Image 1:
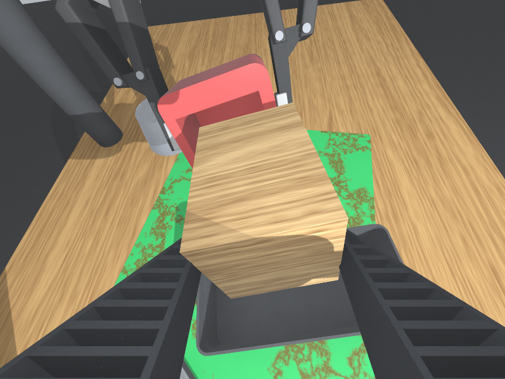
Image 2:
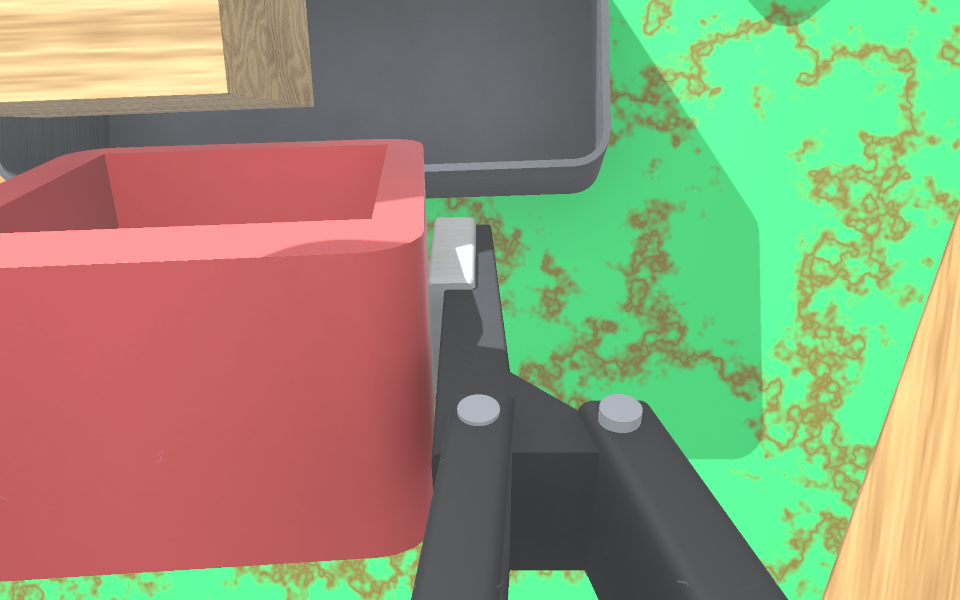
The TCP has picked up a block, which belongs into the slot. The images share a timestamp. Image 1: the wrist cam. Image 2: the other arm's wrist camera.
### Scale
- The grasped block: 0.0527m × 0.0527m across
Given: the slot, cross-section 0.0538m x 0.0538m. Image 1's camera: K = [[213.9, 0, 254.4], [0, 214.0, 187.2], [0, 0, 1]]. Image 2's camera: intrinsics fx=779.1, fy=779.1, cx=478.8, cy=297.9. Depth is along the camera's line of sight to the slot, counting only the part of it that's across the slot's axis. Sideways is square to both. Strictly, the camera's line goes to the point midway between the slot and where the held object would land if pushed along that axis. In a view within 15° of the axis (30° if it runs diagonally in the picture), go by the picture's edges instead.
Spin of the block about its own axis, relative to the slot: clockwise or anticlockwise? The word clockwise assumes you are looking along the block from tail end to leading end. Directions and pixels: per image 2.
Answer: clockwise
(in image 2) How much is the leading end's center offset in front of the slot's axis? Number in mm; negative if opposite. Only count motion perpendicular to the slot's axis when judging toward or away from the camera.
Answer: -9
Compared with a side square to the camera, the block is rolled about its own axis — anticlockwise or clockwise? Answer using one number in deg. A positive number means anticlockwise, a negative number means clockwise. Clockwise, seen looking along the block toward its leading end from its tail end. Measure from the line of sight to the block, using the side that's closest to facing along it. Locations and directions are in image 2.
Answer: -24
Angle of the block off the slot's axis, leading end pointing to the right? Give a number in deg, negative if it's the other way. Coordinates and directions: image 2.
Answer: -3
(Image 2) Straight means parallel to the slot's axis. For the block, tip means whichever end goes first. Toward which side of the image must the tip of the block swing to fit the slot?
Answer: Right
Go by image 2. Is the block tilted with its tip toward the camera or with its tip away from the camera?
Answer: It's tilted 9° with its tip toward the camera.
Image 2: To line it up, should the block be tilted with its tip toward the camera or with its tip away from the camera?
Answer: Tilt it 9° with its tip away from the camera.
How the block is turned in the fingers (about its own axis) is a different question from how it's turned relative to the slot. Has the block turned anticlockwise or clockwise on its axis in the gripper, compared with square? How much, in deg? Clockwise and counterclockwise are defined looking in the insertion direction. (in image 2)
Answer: anticlockwise, 13 degrees
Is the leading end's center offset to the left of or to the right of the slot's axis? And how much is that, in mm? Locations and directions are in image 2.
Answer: left, 13 mm
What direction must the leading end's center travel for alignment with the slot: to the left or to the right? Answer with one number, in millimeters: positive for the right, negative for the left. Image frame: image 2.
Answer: 13
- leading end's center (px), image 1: [256, 152]
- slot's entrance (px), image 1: [231, 144]
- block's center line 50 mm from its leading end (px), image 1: [266, 217]
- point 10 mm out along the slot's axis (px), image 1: [231, 151]
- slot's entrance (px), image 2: [212, 180]
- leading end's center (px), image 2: [115, 108]
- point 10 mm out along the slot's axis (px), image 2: [203, 116]
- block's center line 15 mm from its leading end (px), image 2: [102, 9]
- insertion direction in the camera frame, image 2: [0.02, 0.93, 0.37]
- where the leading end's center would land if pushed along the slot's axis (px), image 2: [128, 176]
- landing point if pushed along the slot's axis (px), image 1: [255, 144]
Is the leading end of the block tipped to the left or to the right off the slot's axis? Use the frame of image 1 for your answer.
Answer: left
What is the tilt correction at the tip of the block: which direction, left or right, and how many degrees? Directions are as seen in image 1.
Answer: Right, 4°
